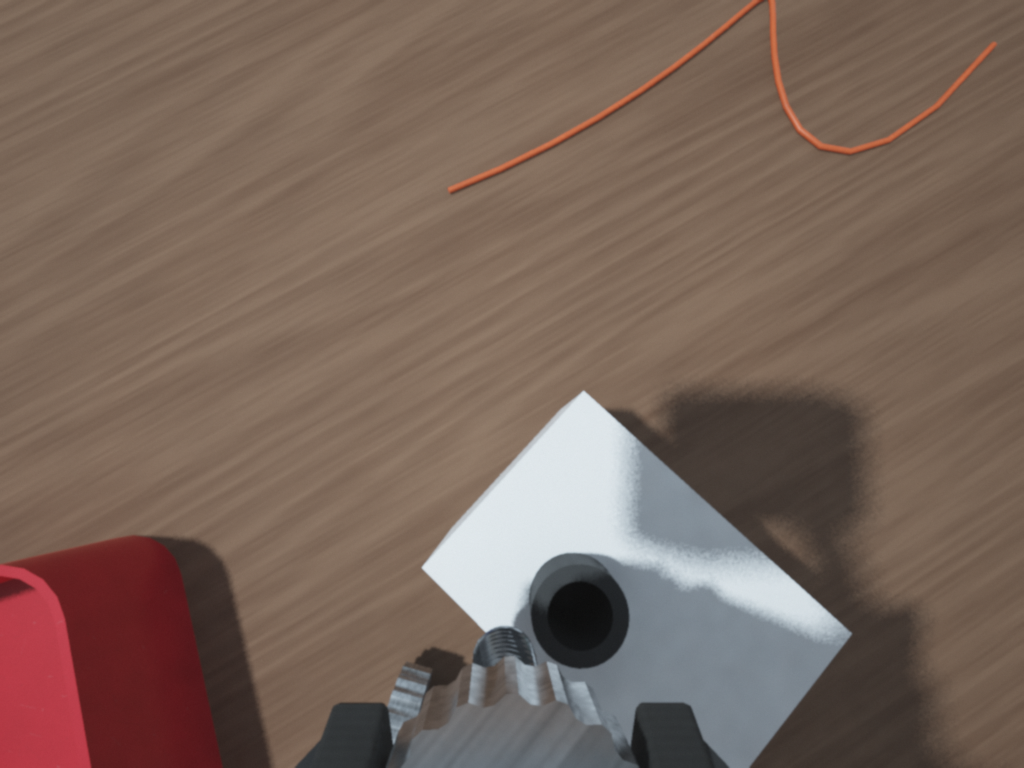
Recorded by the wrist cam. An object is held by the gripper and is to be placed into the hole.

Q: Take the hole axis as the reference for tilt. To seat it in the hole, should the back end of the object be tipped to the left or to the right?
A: left
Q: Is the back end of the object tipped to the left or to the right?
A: right
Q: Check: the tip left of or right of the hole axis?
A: Left
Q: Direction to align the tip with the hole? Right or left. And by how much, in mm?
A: Right, 15.9 mm
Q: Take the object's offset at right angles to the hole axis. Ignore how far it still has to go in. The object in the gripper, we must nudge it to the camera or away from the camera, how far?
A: To the camera, 3.3 mm.
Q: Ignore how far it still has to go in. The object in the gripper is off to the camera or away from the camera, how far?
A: Away from the camera, 3.3 mm.
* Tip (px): [504, 657]
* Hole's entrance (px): [580, 615]
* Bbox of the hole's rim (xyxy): [547, 581, 613, 650]
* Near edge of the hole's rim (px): [574, 581]
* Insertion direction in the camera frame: [0.00, 0.14, 0.99]
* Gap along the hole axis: 4.3 mm
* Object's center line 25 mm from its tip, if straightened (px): [501, 743]
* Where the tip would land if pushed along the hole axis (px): [504, 647]
